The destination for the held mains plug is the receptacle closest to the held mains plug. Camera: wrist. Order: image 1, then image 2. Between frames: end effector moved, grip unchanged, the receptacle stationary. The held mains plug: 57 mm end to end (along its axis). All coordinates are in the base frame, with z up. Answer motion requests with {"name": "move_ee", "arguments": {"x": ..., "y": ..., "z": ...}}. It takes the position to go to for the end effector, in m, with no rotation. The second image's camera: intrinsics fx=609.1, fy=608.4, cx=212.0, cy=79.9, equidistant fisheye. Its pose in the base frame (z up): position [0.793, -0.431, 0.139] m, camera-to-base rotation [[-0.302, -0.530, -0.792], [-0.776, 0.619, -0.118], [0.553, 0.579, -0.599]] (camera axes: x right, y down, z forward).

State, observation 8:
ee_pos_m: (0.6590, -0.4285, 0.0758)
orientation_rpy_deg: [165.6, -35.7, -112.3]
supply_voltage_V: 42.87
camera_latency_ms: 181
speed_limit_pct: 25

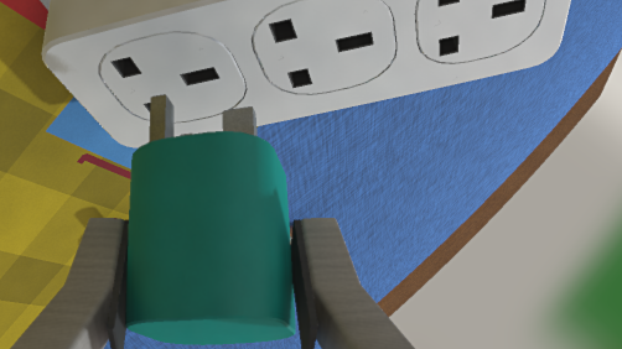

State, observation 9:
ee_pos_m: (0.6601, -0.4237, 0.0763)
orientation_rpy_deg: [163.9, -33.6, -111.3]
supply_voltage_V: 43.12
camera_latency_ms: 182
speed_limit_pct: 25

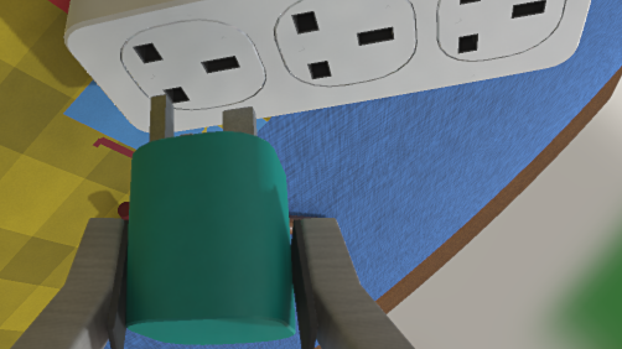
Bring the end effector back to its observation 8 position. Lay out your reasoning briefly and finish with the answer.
Now at (0.6601, -0.4237, 0.0763)
Move by (-0.0011, -0.0048, -0.0005)
x: 0.6601 - 0.0011 = 0.6590
y: -0.4237 - 0.0048 = -0.4285
z: 0.0763 - 0.0005 = 0.0758
Final answer: {"name": "move_ee", "arguments": {"x": 0.6590, "y": -0.4285, "z": 0.0758}}
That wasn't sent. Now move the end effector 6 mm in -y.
{"name": "move_ee", "arguments": {"x": 0.6601, "y": -0.4297, "z": 0.0763}}
